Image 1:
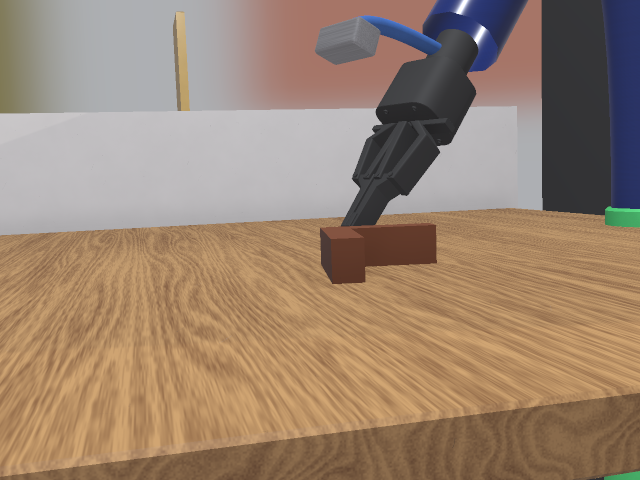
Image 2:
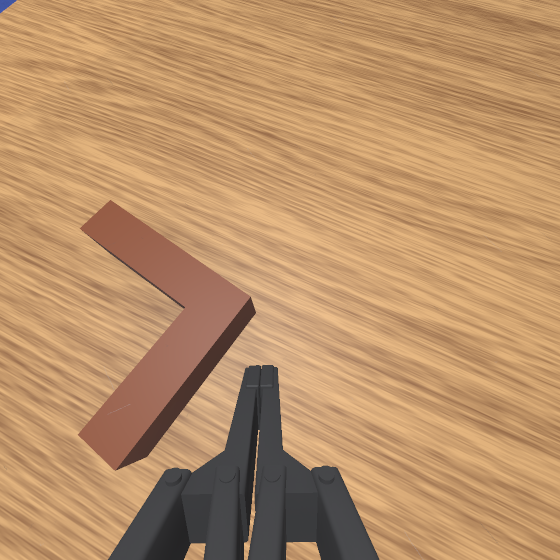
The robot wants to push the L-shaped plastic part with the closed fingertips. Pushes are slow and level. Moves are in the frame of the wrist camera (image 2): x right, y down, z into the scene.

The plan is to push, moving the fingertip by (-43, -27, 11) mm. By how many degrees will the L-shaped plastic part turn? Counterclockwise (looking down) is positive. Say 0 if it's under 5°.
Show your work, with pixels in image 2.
The push goes from (262, 386) to (176, 324).
In image 2, it goes mostly left.
The center of mass is at (169, 313). Projected to the push's height, it's at (165, 310).
The push's line passes through the center of mass.
Pushing left, through the center of mass, slides it with almost no turn.
Answer: 0

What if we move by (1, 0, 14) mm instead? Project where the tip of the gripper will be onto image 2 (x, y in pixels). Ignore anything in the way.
(265, 376)

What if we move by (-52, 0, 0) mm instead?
(148, 386)

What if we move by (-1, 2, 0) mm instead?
(260, 389)

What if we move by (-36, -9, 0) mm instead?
(183, 366)
